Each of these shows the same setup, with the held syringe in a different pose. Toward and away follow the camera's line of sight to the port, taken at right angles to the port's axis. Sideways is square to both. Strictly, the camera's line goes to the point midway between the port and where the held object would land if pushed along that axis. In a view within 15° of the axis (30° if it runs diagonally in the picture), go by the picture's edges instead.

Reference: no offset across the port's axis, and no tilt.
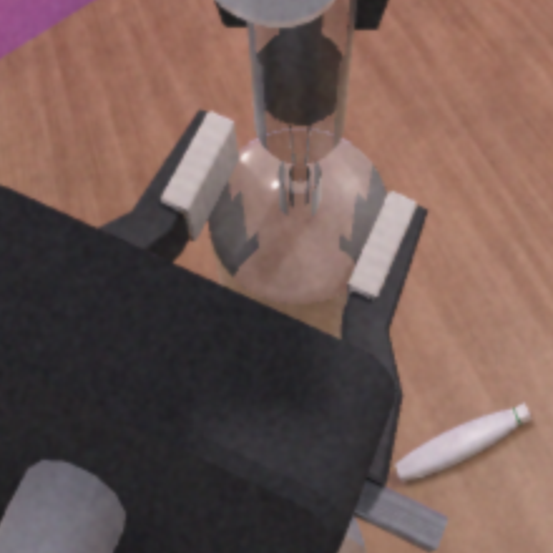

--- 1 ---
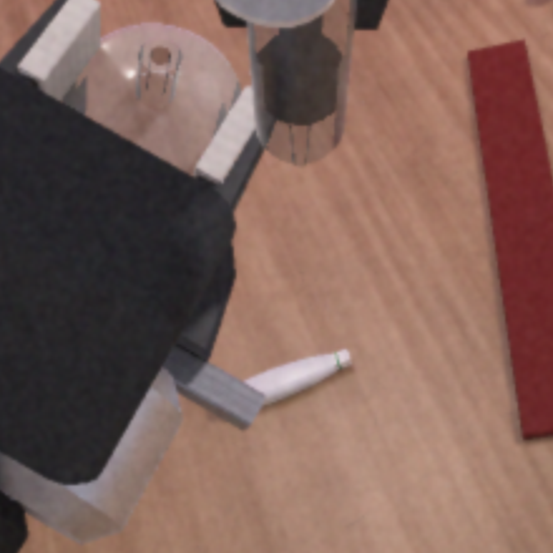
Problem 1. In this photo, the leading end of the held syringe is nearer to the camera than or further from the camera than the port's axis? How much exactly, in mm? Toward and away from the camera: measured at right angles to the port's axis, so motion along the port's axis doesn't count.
Nearer, 14.9 mm
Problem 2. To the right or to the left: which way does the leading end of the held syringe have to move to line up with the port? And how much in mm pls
Left, 30.4 mm
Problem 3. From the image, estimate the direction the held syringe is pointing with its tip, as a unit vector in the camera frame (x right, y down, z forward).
[-0.04, 0.49, 0.87]

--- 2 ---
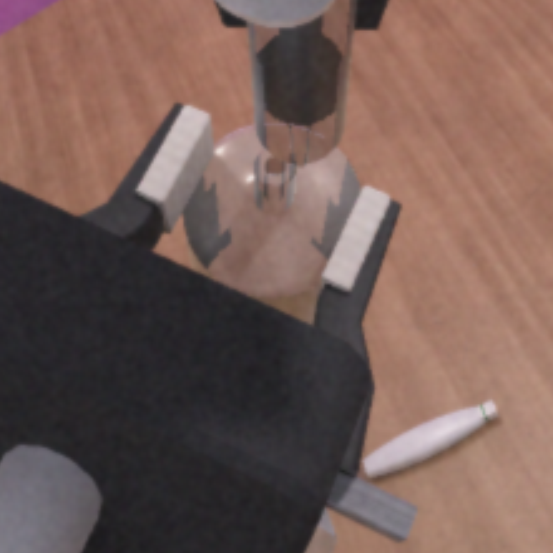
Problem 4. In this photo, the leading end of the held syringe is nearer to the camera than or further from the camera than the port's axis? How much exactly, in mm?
Nearer, 1.6 mm
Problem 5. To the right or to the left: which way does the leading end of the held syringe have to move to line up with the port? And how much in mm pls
Left, 4.5 mm
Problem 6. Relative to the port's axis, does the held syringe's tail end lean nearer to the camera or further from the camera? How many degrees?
0°
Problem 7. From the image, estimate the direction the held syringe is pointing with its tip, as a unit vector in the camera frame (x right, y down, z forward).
[-0.04, 0.49, 0.87]

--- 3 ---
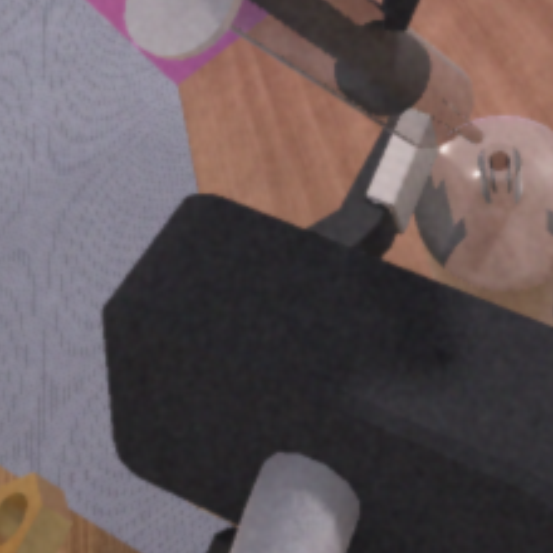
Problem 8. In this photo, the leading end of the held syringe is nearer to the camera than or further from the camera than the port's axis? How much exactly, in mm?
0.0 mm
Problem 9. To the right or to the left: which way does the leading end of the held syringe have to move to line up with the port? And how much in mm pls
Right, 3.7 mm
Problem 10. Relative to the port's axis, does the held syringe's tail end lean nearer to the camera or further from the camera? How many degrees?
Nearer, 1°
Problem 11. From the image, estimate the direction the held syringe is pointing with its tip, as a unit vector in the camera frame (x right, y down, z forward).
[0.48, 0.40, 0.78]

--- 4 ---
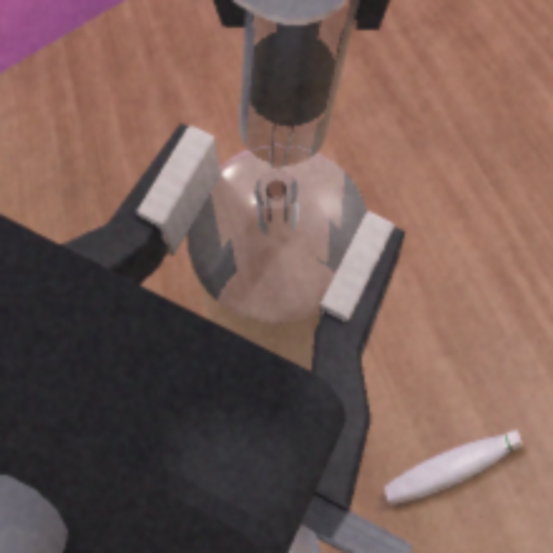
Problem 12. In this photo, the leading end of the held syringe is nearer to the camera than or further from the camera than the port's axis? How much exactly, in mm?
Further, 2.6 mm
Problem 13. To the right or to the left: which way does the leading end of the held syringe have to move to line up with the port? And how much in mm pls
Left, 0.6 mm
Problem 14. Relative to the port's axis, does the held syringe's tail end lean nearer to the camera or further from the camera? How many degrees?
0°
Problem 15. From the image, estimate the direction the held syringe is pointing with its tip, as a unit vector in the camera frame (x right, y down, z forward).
[-0.11, 0.50, 0.86]

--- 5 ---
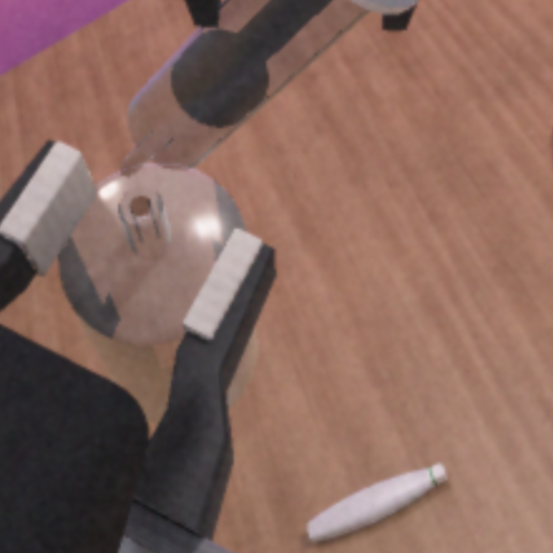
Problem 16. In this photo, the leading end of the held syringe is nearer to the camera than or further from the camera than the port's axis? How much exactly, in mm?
Further, 2.4 mm
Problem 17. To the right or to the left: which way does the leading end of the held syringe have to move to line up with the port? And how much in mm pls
Right, 0.4 mm
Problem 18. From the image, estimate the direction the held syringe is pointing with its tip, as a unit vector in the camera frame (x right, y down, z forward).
[-0.53, 0.50, 0.68]
